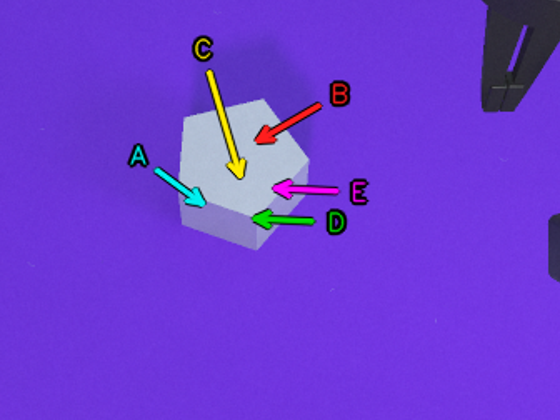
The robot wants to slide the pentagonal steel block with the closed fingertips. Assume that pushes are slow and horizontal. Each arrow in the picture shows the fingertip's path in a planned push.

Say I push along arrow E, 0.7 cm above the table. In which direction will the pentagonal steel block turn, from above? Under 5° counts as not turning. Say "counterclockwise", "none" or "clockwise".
none
